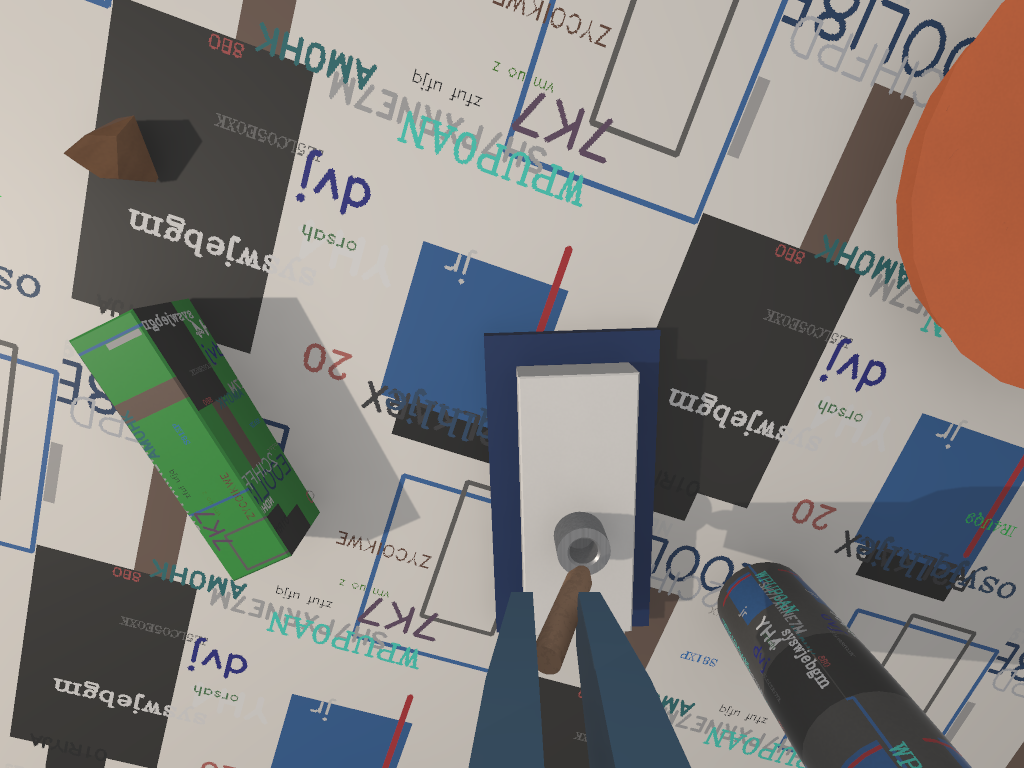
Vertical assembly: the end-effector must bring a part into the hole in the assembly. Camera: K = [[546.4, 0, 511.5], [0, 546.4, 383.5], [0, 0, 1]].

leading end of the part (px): [582, 572]
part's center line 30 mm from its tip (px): [552, 645]
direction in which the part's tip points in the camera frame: [0.35, -0.25, 0.90]
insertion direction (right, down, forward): [-0.03, -0.25, 0.97]

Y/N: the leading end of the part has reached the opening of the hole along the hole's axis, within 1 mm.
no
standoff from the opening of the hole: 7 mm
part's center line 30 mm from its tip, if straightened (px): [602, 650]
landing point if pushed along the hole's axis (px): [579, 558]

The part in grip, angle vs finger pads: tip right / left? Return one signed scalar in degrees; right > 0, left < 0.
+20

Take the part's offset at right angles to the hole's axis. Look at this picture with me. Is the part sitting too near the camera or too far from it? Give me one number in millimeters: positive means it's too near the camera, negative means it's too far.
-2 mm

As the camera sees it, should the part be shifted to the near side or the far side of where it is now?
the near side

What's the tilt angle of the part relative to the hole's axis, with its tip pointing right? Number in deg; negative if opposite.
+21
